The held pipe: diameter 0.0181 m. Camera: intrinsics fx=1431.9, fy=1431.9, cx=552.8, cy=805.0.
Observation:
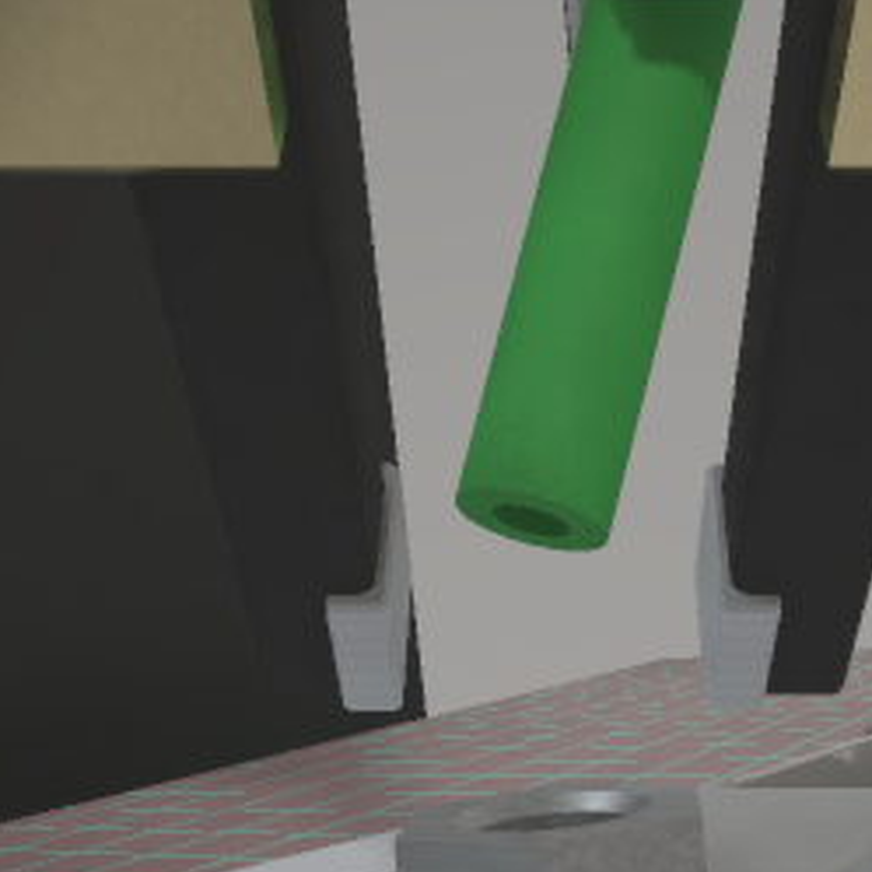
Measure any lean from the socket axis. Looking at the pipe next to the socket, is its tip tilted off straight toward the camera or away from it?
Its tip is tilted off toward the camera.
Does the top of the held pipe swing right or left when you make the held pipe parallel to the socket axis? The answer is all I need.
left
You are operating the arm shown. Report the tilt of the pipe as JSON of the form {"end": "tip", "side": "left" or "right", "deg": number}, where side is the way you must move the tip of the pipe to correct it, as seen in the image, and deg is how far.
{"end": "tip", "side": "right", "deg": 19}
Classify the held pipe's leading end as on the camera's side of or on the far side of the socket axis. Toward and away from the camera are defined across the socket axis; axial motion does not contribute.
far side
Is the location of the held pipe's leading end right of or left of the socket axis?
right
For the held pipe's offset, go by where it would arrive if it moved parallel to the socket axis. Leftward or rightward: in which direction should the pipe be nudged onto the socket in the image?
Leftward
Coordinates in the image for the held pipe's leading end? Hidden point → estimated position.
(531,521)
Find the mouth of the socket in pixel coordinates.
(551,810)
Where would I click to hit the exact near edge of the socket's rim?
(553,825)
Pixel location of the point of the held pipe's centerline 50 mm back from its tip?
(633,124)
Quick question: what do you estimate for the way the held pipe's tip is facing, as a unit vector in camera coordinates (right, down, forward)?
[-0.24, 0.96, -0.12]
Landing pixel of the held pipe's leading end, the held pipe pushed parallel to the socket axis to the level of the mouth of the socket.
(558,796)
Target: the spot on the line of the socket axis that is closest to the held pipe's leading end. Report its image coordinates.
(523,520)
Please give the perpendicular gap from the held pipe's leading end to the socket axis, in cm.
0.87 cm
